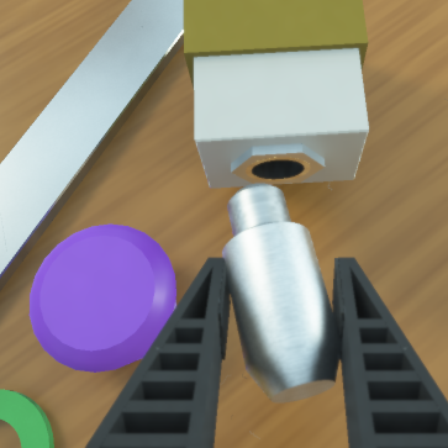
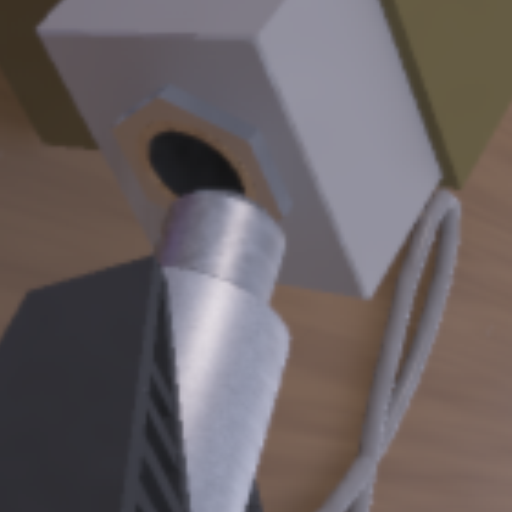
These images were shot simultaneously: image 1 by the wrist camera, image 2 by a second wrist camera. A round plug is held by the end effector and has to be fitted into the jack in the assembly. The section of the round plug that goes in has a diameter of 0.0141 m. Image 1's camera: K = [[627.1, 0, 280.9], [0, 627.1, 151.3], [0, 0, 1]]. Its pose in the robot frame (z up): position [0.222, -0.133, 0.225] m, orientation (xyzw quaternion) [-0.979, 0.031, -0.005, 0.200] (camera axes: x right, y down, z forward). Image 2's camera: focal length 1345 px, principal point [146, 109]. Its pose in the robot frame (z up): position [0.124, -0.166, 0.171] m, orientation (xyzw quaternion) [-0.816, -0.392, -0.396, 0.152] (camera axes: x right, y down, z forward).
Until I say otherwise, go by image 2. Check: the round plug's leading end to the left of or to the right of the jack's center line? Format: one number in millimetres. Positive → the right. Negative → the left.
6.5

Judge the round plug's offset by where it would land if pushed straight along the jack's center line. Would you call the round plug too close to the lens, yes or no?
Yes

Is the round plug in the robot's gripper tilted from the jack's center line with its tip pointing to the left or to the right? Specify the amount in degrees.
left, 14 degrees
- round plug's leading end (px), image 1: [253, 194]
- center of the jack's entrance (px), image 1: [277, 169]
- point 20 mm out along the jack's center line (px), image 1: [282, 240]
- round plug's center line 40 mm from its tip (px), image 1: [293, 354]
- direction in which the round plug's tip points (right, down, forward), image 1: [-0.23, -0.81, 0.54]
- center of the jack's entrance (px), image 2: [195, 172]
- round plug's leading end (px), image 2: [230, 215]
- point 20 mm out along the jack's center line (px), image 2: [113, 283]
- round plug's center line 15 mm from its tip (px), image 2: [194, 327]
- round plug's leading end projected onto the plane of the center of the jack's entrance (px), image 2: [279, 144]
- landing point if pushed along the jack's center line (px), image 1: [251, 148]

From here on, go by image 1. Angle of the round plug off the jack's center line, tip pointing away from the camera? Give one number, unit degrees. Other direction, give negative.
11

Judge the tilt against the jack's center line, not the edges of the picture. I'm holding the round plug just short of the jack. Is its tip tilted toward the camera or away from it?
Away from the camera.

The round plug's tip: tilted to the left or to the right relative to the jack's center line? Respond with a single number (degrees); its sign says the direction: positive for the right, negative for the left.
-10
